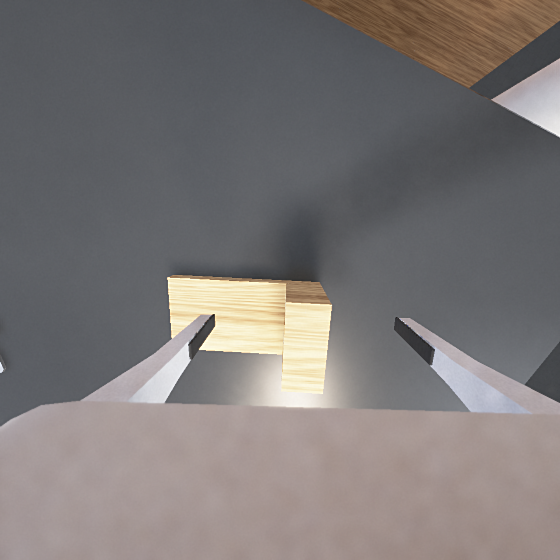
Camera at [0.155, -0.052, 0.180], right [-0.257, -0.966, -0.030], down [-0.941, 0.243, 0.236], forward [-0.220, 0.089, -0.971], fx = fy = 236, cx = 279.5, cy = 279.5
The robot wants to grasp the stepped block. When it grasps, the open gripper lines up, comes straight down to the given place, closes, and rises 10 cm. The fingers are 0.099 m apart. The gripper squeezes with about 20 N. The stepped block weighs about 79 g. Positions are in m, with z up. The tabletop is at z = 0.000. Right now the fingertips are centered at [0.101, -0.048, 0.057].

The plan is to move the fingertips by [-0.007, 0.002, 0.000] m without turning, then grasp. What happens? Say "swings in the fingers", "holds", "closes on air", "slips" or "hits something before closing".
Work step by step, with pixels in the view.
Open fingertips: [216, 332] and [393, 335]
Their height above the table: 0.057 m
Way in: clear.
Between the pads: nothing. They close 0.005 m short of it.
Answer: closes on air

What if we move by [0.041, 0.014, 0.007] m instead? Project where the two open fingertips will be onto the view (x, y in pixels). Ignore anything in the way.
[158, 257] and [359, 260]

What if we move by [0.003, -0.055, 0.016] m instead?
[313, 300] and [530, 303]

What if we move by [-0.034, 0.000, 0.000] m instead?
[233, 372] and [403, 376]

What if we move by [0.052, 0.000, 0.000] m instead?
[183, 228] and [378, 230]
